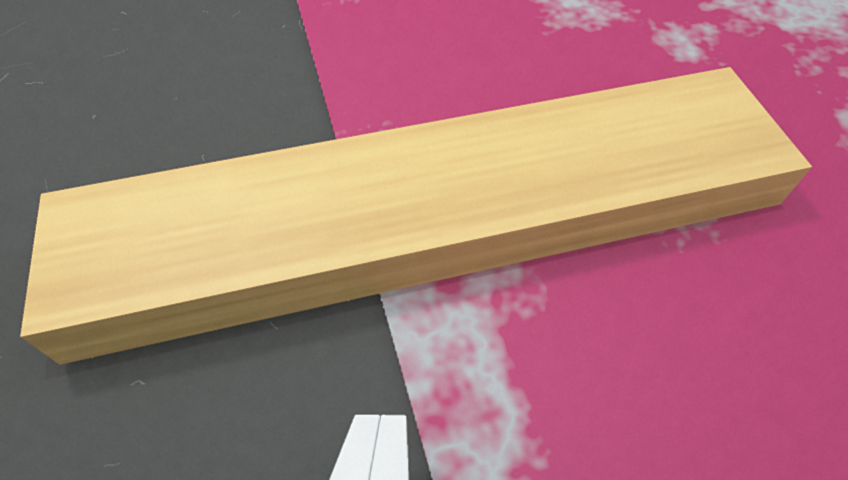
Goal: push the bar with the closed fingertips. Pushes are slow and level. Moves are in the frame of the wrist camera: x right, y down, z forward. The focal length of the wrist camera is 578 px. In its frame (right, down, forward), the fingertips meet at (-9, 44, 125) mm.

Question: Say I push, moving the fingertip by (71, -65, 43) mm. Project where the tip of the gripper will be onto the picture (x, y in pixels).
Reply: (636, 170)

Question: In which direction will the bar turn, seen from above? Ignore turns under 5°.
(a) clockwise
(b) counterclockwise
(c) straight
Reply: b
